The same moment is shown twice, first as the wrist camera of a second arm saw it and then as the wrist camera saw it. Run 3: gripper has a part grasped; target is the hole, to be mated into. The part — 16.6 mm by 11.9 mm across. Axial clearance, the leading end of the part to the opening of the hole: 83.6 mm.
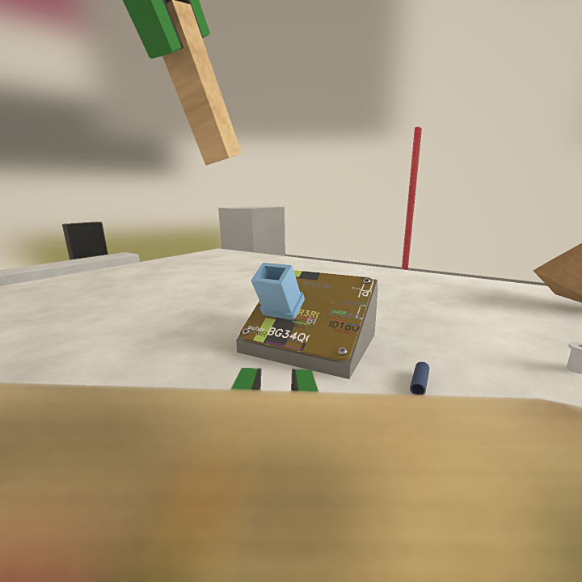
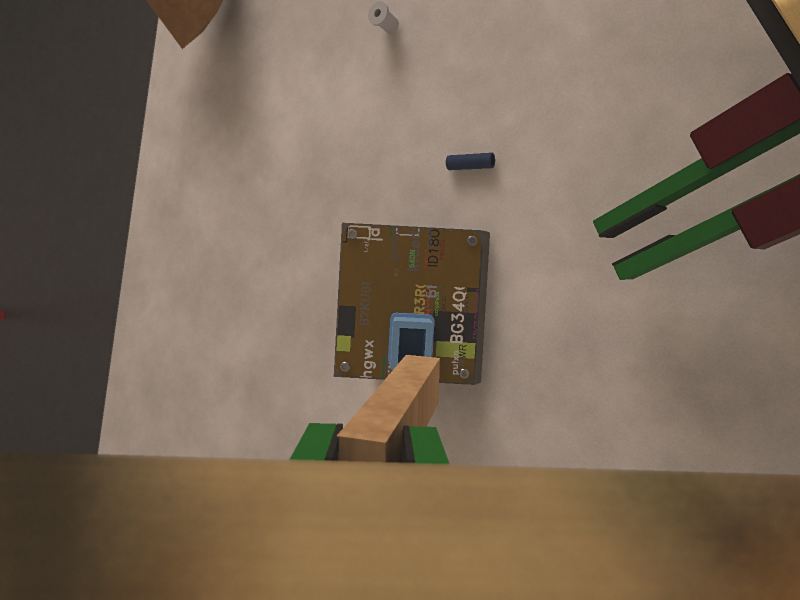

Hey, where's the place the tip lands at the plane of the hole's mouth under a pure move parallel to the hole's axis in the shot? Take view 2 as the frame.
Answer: (417, 350)

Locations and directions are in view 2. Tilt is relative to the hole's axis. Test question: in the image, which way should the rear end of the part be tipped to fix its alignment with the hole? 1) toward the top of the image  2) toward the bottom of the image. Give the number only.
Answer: 1

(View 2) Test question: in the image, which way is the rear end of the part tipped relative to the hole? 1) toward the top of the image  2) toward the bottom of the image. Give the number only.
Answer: 2

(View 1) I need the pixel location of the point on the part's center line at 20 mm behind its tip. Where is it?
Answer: (208, 118)

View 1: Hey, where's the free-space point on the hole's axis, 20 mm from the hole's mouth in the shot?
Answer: (263, 250)

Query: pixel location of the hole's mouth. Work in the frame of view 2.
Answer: (411, 346)

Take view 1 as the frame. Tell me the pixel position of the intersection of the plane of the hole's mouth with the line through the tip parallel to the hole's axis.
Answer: (267, 275)

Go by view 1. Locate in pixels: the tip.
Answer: (223, 159)

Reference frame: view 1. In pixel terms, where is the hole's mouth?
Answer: (271, 272)

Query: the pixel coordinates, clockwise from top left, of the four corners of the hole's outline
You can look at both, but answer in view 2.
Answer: (399, 327), (425, 329), (423, 364), (397, 363)

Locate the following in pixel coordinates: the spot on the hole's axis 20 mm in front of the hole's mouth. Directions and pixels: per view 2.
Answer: (412, 350)

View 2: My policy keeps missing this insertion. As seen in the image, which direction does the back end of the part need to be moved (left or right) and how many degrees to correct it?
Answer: Right, 15 degrees

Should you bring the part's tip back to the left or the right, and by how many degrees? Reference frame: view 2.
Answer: The left, 15°

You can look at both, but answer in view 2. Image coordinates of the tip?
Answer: (422, 379)

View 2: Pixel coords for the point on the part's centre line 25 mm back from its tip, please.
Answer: (403, 407)

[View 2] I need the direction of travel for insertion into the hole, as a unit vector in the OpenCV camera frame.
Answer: [0.01, -0.02, 1.00]

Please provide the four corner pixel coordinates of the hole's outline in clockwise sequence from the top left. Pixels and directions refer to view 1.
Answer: (264, 265), (286, 267), (278, 280), (256, 277)

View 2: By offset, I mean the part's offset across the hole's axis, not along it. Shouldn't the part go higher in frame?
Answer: Yes

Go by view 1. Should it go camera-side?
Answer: No.

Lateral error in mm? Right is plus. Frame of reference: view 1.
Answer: -3 mm
